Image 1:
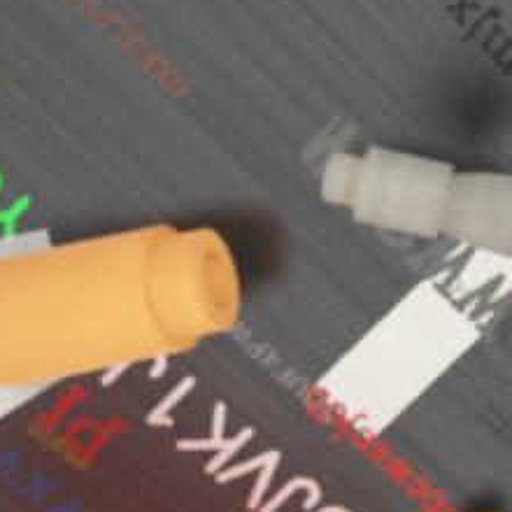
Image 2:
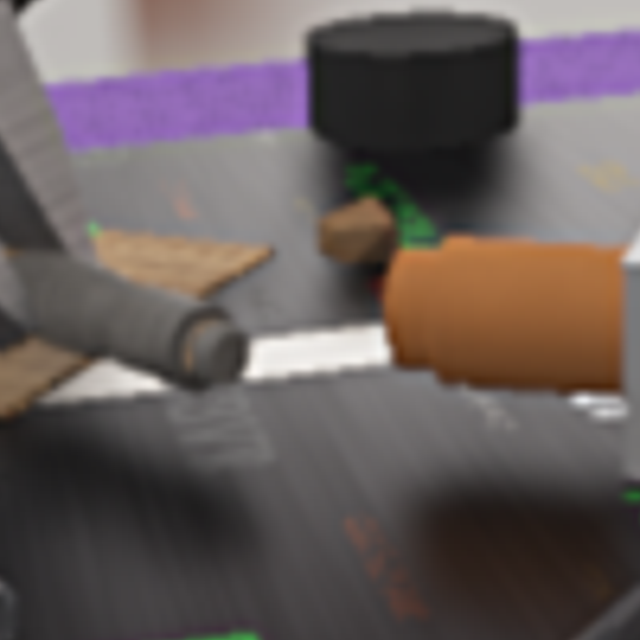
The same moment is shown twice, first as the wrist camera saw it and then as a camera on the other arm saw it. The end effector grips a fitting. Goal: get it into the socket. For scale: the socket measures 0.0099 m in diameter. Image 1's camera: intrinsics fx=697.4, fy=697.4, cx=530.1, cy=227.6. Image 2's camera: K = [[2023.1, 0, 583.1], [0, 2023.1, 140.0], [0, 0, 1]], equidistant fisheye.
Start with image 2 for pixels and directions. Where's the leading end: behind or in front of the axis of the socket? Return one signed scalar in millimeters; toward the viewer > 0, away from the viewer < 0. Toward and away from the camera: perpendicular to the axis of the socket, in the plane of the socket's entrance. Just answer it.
+10

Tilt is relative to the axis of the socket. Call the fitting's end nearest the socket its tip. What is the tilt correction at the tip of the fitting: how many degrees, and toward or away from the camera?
23° away from the camera

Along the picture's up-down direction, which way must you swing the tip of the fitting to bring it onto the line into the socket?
Upward

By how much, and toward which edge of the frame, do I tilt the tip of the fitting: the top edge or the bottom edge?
9° toward the top edge
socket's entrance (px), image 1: x=216, y=278
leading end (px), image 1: x=329, y=176
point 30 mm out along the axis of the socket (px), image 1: x=392, y=242
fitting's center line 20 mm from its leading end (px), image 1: x=443, y=201
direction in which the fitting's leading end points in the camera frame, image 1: [-0.97, -0.22, -0.09]
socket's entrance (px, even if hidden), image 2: x=403, y=309
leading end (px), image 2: x=231, y=358
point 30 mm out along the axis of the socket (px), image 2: x=210, y=296
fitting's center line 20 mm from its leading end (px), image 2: x=140, y=327
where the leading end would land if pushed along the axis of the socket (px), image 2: x=375, y=369
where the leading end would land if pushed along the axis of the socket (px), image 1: x=205, y=201
